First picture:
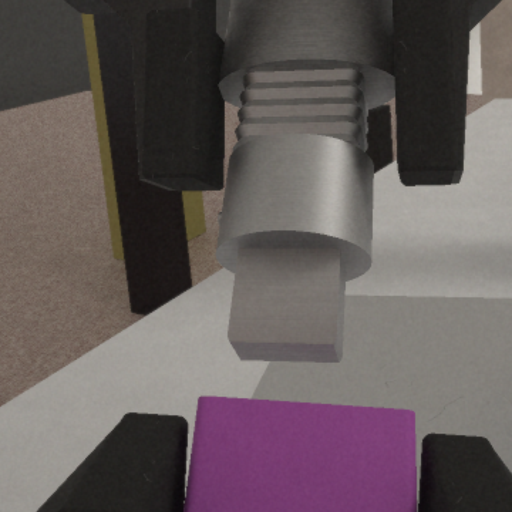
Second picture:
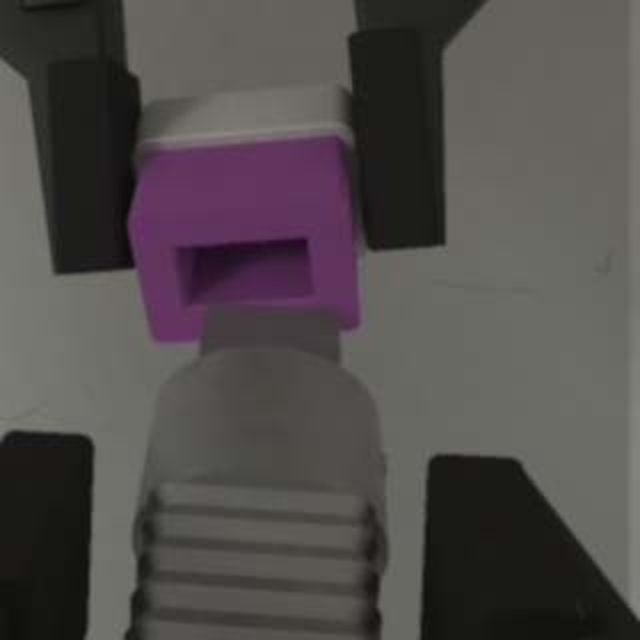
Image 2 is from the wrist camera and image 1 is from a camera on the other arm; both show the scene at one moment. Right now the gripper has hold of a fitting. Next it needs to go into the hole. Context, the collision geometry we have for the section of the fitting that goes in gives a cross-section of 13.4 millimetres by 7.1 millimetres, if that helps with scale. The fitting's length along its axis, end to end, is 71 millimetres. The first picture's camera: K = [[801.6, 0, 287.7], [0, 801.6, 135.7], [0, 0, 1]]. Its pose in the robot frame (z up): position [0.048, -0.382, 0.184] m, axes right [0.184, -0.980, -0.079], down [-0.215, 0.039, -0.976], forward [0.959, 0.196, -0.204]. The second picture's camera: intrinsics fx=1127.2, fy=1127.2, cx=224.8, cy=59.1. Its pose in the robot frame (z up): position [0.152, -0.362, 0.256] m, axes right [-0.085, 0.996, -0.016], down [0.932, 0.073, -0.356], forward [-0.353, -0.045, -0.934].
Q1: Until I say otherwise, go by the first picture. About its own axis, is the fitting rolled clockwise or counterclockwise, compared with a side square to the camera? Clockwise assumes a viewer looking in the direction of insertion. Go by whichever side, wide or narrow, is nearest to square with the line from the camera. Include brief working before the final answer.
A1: Across its tip, its midline runs from (235, 351) to (336, 353)
Square to the camera, that would run from (234, 348) to (336, 357)
So it's rolled about 11° clockwise
Answer: Clockwise
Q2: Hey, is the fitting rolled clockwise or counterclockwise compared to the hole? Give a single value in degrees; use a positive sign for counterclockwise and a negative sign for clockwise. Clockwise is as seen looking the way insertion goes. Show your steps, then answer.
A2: Across its tip, its midline runs from (235, 351) to (336, 353)
Matched to the hole, that would run from (234, 348) to (336, 356)
So it's rolled about 9° clockwise
Answer: -9
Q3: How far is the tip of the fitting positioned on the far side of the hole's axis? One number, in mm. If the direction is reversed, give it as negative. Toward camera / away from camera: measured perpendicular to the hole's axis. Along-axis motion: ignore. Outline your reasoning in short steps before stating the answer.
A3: The first picture: tip at (285, 352), hole at (305, 424)
The second picture: tip at (271, 331), hole at (245, 274)
Let g be the gap along the axis, d the offset away from the first picture's camera, and s the offset to the right in the first picture
s ≈ -2.9 mm
In the first picture it looks 8.2 mm out along the axis: 0.97 g - 0.26 d = 8.2
In the second picture it looks 5.5 mm out along the axis: 0.6 g + 0.78 d + 0.16 s = 5.5
Solving: g = 8.7 mm, d = 0.9 mm
Answer: 0.9
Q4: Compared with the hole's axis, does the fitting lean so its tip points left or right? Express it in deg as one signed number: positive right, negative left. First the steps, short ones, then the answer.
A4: Tip at (285, 352)
50 mm back along its center line: (310, 43)
If it were straight, that would be at (307, 46)
The difference has a component of 3.4 px right
At about 6.3 px/mm, that's 3.4 / 6.3 = 0.5 mm
Its back end leans asin(0.5 / 50) = 1° that way, so its tip points left
Answer: -1
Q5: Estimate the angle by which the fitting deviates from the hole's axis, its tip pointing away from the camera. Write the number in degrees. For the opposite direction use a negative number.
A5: 1
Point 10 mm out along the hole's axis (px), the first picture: (309, 341)
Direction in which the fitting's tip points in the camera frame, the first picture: [-0.08, 0.83, -0.55]
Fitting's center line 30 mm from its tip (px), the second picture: (257, 579)
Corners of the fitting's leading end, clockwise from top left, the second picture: (209, 301), (336, 308), (332, 361), (209, 353)
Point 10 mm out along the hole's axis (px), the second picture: (241, 335)
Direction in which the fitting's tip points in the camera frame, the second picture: [0.07, -0.43, 0.90]
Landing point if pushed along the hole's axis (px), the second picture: (273, 279)
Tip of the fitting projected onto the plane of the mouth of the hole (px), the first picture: (280, 424)
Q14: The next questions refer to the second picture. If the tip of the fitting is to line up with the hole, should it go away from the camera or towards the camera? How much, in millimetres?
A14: Towards, 0.4 mm
